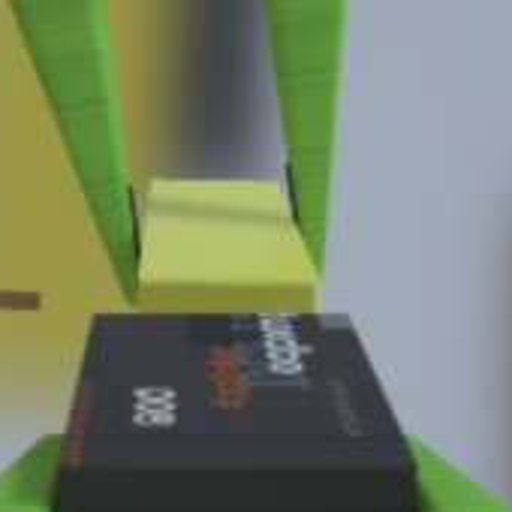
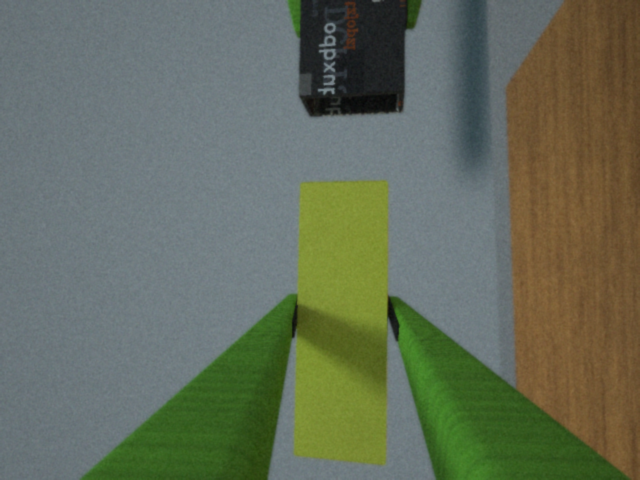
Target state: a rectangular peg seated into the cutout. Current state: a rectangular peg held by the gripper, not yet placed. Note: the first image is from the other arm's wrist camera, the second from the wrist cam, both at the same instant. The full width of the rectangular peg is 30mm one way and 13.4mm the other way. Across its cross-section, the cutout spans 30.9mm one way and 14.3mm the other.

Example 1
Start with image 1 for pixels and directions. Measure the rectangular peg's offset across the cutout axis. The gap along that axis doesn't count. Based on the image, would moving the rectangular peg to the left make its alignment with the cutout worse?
No

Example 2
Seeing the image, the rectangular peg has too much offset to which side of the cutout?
The right

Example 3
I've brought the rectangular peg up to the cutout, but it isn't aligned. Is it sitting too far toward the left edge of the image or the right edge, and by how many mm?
The right edge, 2.3 mm
